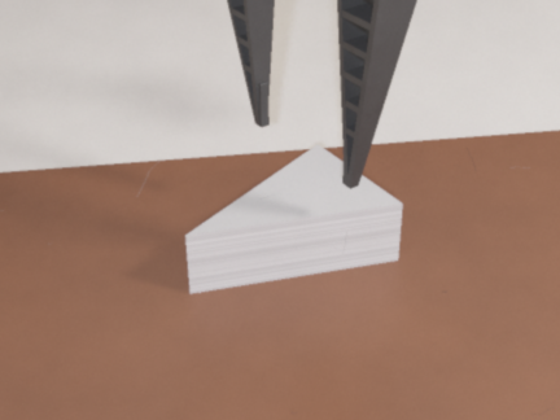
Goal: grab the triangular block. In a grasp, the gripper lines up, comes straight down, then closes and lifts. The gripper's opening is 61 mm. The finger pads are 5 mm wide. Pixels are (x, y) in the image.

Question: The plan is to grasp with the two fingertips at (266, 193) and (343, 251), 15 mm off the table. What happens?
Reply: It's held firmly, and lifts cleanly.
